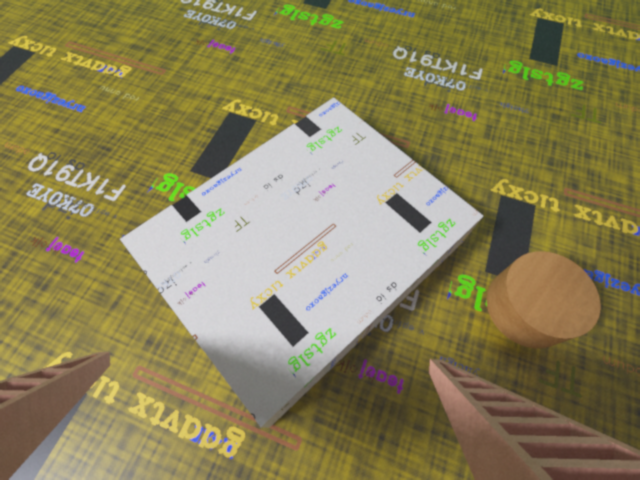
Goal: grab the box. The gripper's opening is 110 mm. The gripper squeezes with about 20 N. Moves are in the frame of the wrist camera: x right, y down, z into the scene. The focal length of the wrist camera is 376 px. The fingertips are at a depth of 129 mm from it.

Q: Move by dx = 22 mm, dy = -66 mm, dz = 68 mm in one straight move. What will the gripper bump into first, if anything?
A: The box
